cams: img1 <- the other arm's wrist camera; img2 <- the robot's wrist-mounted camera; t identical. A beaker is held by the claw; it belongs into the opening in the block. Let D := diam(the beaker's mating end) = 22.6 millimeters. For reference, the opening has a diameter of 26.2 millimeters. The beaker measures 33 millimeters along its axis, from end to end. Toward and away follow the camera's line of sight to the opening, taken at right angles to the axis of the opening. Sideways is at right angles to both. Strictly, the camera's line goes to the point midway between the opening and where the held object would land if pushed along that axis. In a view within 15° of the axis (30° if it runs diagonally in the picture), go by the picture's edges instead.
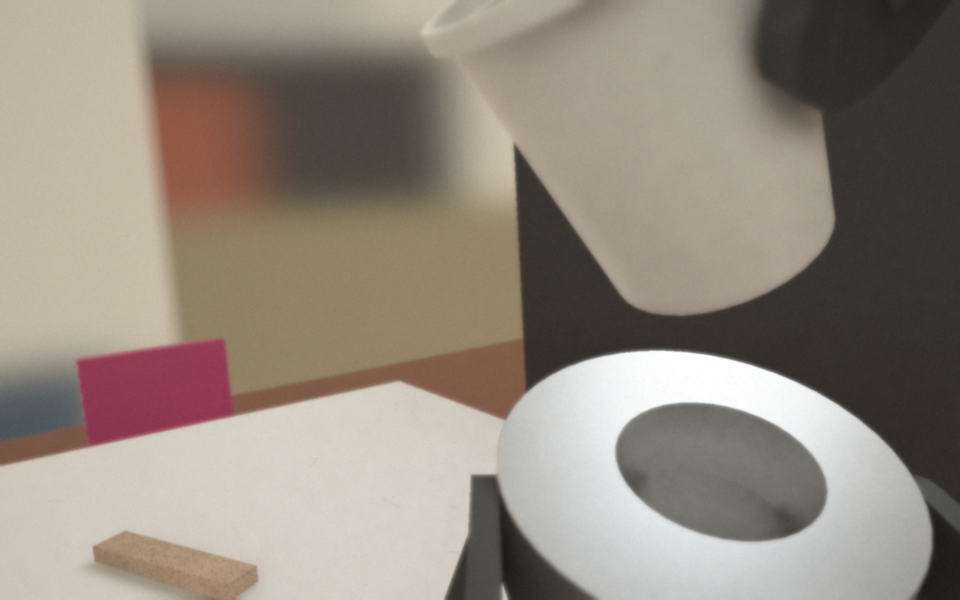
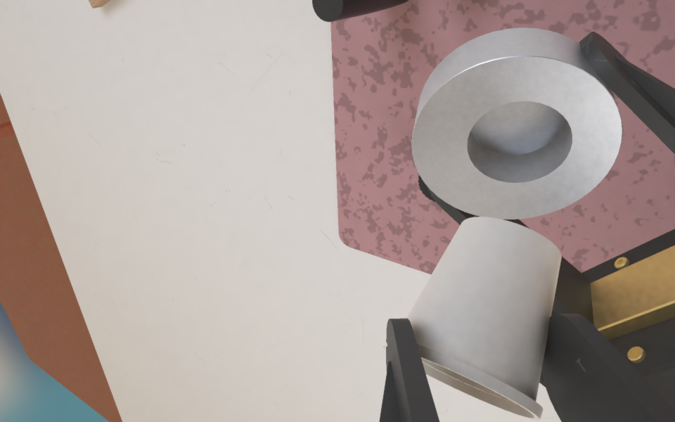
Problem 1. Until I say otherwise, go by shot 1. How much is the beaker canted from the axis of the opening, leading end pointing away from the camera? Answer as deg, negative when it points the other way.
13
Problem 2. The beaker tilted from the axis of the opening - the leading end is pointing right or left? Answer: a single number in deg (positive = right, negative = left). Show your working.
Leading end at (716, 244)
20 mm back along its center line: (648, 73)
If it were straight, that would be at (751, 45)
The difference has a component of 94.0 px left
At about 11.18 px/mm, that's 94.0 / 11.18 = 8.4 mm
Its tail end leans asin(8.4 / 20) = 25° that way, so its leading end points right
Final answer: 25
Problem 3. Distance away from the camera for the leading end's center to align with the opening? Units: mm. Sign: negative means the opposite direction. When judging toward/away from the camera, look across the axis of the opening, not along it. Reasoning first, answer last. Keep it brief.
Shot 1: leading end at (716, 244), opening at (717, 462)
Shot 2: leading end at (508, 242), opening at (518, 144)
Let g be the gap along the axis, d the offset away from shot 1's camera, and s the offset to the right in shot 1
s ≈ -4.5 mm
In shot 1 it looks 22.2 mm out along the axis: 0.77 g + 0.64 d + 0.02 s = 22.2
In shot 2 it looks 21.8 mm out along the axis: 0.58 g - 0.79 d - 0.22 s = 21.8
Solving: g = 31.6 mm, d = -3.2 mm
Final answer: 3.2
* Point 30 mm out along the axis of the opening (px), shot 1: (760, 252)
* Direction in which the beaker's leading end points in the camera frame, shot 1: [0.48, 0.76, 0.44]
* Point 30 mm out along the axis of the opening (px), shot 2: (523, 223)
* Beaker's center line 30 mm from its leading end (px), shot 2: (461, 367)
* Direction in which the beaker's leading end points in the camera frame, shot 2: [0.43, -0.85, 0.30]
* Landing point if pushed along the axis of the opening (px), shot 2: (505, 159)
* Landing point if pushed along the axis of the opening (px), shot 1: (678, 470)
